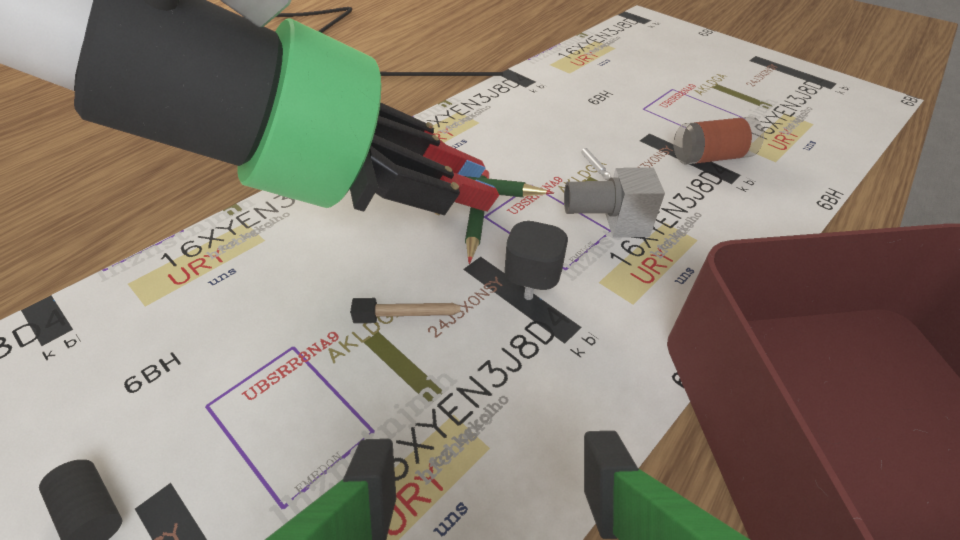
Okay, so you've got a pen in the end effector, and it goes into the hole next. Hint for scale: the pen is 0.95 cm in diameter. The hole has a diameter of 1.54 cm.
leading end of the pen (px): (554, 192)
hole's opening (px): (566, 197)
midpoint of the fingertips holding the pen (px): (484, 185)
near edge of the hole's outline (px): (569, 197)
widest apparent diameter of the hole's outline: 25 px
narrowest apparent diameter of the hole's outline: 5 px
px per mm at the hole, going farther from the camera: 0.3
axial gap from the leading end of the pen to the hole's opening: 8 mm
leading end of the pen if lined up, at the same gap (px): (553, 197)
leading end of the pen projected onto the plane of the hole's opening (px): (567, 192)
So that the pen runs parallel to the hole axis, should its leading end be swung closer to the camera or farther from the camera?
farther
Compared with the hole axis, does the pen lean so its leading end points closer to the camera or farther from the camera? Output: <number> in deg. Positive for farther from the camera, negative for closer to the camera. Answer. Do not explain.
-18
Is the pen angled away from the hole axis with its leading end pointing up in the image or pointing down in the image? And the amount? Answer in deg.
7° down
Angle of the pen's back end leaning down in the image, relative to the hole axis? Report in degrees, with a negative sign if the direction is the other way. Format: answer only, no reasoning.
-7
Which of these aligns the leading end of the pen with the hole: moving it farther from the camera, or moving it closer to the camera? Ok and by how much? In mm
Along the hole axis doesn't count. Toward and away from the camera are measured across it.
Can't tell exactly from this view: probably between 9 mm closer and 4 mm farther. I'd look again from closer, or from another side.
